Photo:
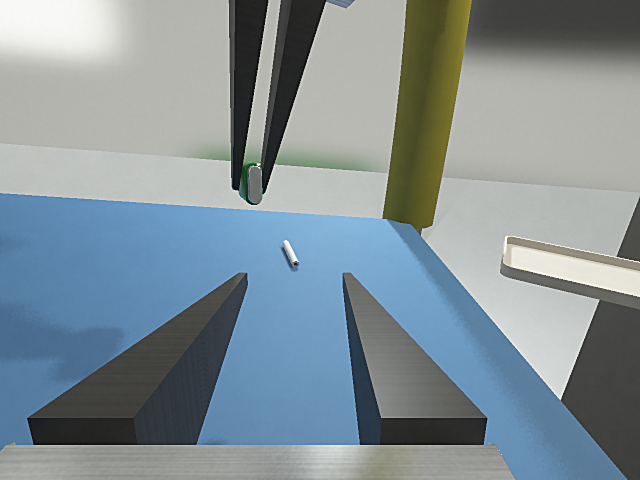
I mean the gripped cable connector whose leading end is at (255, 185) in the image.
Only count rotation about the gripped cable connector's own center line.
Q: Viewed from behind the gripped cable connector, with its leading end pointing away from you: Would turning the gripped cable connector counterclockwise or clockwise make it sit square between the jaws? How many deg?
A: 9.8° counterclockwise
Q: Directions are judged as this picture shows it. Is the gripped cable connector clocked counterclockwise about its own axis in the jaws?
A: Yes
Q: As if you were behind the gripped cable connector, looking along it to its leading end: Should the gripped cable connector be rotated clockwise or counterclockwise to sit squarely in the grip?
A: Counterclockwise
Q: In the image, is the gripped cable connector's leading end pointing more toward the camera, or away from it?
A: Toward
